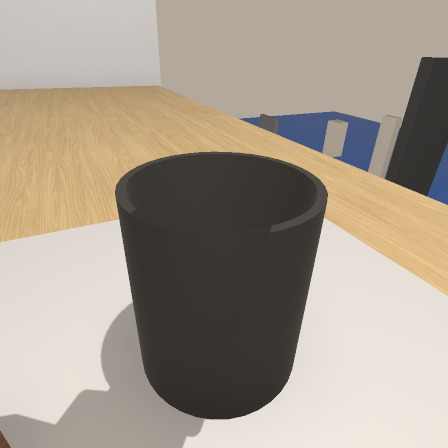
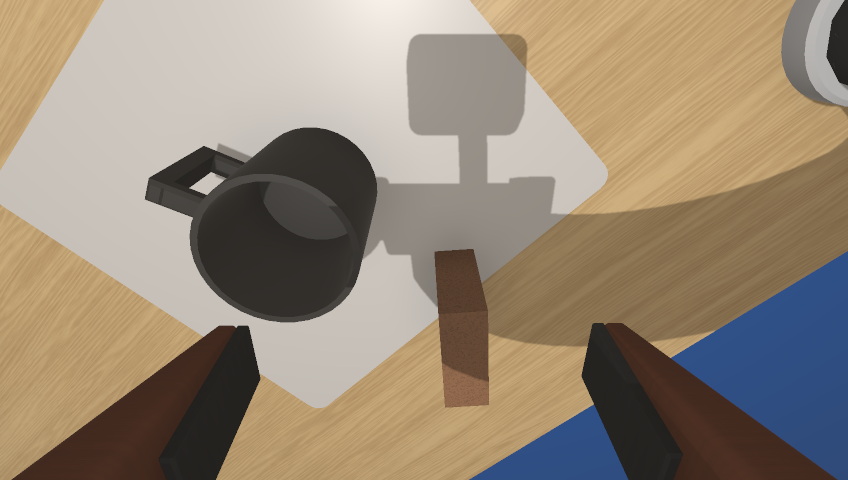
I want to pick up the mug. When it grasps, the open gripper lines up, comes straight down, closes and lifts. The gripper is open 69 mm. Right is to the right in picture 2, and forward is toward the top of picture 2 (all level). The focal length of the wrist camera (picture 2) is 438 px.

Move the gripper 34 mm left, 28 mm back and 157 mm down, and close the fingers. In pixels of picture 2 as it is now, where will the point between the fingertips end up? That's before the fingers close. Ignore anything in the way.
[358, 199]

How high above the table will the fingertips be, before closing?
50 mm

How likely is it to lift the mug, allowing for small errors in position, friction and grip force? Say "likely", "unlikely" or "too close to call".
likely

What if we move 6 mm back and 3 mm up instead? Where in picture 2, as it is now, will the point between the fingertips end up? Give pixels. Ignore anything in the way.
[421, 381]

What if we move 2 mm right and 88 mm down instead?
[426, 197]

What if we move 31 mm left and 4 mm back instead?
[274, 366]

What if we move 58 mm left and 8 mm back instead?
[151, 380]
